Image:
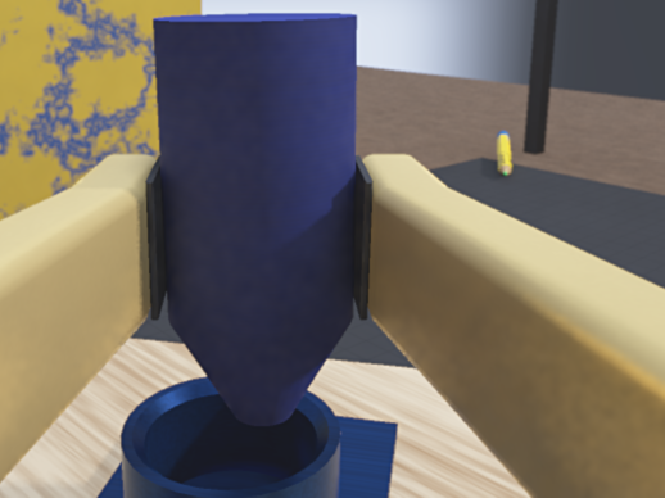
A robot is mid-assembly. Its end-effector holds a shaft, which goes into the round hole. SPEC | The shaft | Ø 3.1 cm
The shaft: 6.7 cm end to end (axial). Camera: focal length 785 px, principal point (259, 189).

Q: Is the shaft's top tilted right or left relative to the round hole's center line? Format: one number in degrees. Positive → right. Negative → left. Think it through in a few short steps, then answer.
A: Bottom at (262, 410)
50 mm back along its center line: (257, 126)
If it were straight, that would be at (260, 126)
The difference has a component of 3.2 px left
At about 6.36 px/mm, that's 3.2 / 6.36 = 0.5 mm
Its top leans asin(0.5 / 50) = 1° that way, so its bottom points right
So: -1
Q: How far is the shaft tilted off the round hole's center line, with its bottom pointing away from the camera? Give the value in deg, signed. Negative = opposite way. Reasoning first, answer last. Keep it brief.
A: If it were straight, the shaft would be seen about 59° from end-on
It's seen about 60° from end-on
Its top leans 60 - 59 = 1° away from the camera, so its bottom points toward the camera
So: -1
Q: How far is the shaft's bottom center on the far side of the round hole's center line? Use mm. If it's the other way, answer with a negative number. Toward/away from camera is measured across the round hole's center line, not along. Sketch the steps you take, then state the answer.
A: Bottom at (262, 410), round hole at (230, 427)
Gap along the axis ≈ 6.2 mm
Pushed straight in, it lands at (263, 441)
Its miss has a component of 14.5 px toward the camera
Scale that way ≈ 3.18 px/mm
Offset = 14.5 / 3.18 = 4.6 mm
So: -4.6
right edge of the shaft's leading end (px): (292, 409)
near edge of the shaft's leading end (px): (263, 426)
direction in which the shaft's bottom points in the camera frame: [0.02, 0.97, 0.25]
